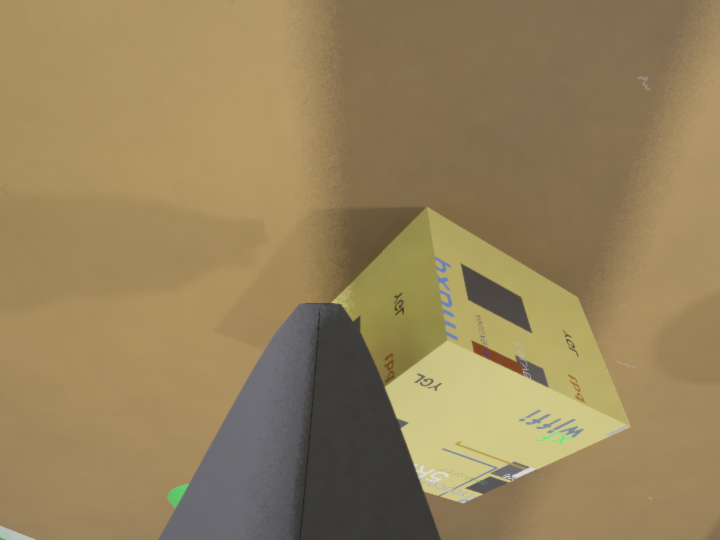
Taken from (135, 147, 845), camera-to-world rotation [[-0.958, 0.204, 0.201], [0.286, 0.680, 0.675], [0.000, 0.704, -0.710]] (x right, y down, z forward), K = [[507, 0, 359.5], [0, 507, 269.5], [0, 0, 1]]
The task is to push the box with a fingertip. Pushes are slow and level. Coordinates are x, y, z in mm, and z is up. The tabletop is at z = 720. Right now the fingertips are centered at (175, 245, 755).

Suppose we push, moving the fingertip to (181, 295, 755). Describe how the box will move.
It slides, and turns counterclockwise by about 30° (seen from above).
